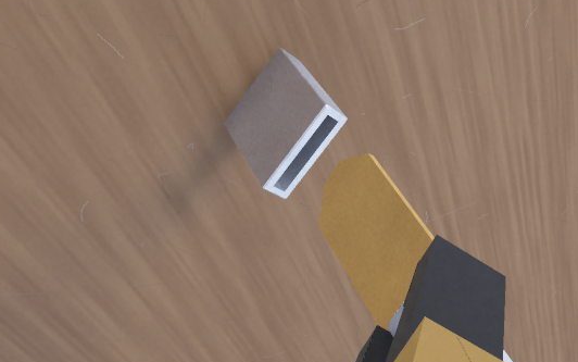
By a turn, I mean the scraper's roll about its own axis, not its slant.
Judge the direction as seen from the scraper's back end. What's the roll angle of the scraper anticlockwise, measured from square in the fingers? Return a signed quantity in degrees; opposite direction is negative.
-5
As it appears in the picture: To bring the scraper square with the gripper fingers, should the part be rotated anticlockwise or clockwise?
anticlockwise
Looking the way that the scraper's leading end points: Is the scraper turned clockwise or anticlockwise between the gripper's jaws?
clockwise
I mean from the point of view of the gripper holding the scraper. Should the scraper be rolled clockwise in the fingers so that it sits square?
no
